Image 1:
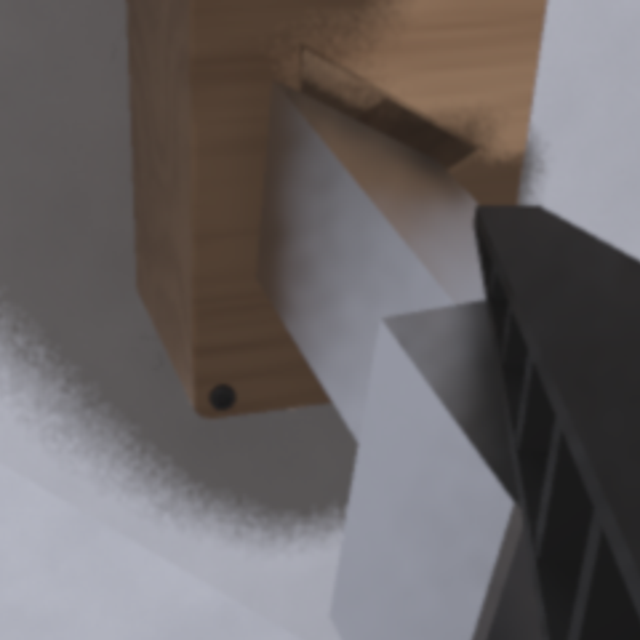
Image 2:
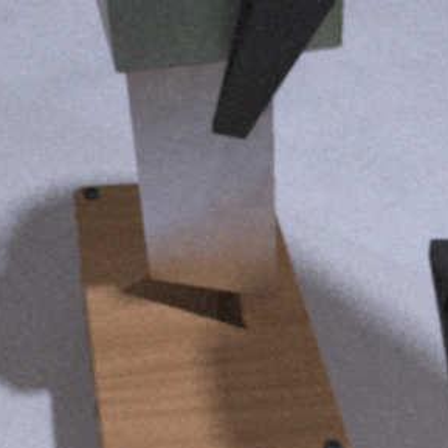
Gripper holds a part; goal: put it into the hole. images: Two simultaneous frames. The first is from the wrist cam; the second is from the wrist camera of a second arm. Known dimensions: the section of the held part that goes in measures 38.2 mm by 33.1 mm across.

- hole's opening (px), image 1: [361, 161]
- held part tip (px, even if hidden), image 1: [321, 173]
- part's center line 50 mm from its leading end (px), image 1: [456, 347]
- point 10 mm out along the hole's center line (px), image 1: [382, 180]
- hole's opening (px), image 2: [195, 283]
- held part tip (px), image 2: [225, 271]
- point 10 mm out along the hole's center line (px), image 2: [197, 257]
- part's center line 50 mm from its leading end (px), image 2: [215, 105]
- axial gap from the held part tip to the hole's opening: 3 mm
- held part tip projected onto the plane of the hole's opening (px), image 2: [224, 280]
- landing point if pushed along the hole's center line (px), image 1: [314, 166]

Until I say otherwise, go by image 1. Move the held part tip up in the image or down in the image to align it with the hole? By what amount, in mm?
0 mm

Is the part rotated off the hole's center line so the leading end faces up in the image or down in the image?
up

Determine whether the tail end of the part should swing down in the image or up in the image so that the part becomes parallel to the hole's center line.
up

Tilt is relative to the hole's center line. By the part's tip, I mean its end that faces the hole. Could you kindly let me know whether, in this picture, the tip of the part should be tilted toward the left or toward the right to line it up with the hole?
The tip should be tilted toward the right.

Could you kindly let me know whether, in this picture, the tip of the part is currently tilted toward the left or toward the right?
The tip is tilted toward the left.
